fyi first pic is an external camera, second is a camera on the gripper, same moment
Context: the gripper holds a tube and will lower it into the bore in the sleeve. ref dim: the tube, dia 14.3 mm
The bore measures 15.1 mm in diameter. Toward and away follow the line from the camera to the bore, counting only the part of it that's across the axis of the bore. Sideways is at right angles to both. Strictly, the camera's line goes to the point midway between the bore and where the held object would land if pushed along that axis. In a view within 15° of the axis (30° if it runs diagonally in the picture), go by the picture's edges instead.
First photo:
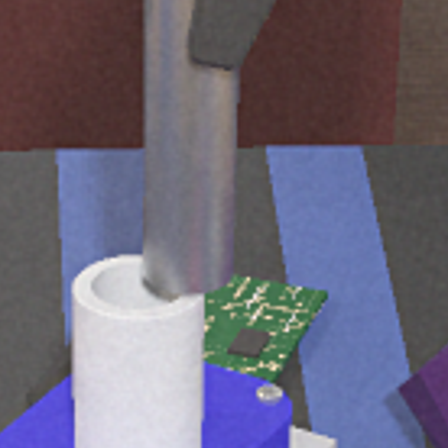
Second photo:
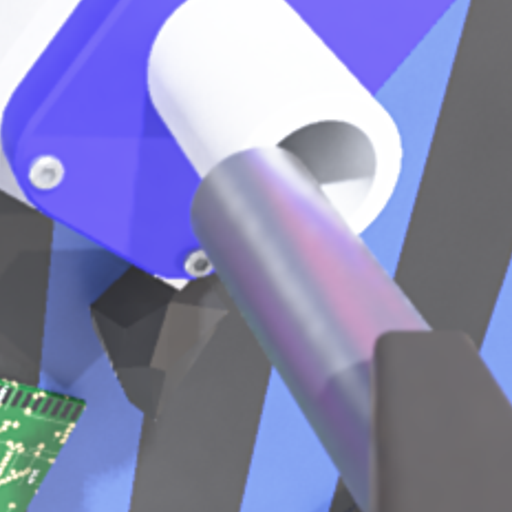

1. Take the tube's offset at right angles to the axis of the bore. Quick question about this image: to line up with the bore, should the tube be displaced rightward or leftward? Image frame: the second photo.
It should be displaced rightward.

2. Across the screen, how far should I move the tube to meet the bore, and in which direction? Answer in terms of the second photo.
7.3 mm to the right

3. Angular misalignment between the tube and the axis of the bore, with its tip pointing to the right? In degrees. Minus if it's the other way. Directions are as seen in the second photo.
0.0
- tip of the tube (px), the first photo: (188, 272)
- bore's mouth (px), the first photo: (138, 285)
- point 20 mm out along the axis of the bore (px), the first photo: (139, 171)
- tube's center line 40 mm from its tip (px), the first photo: (192, 37)
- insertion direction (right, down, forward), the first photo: [0.00, 0.79, 0.62]
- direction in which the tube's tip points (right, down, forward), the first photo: [0.00, 0.79, 0.62]
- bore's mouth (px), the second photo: (316, 180)
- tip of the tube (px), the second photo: (250, 204)
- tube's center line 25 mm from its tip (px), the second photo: (342, 336)
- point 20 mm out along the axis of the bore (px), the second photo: (392, 279)
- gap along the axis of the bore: 1.1 mm
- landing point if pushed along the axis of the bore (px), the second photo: (247, 199)
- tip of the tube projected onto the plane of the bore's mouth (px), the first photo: (188, 278)

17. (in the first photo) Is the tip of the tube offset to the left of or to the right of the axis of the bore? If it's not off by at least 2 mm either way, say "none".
right

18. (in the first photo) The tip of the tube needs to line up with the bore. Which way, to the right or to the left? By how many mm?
left, 7.8 mm
